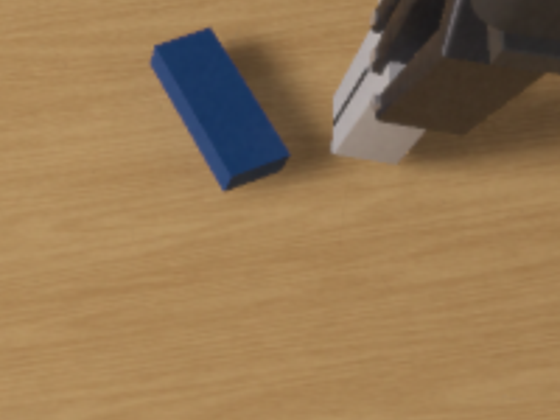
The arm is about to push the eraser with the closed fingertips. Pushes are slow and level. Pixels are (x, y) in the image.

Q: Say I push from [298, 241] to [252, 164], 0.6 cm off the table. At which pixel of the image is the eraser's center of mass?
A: [216, 107]

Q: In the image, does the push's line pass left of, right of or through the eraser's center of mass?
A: Through it

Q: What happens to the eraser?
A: It slides along with almost no turn.
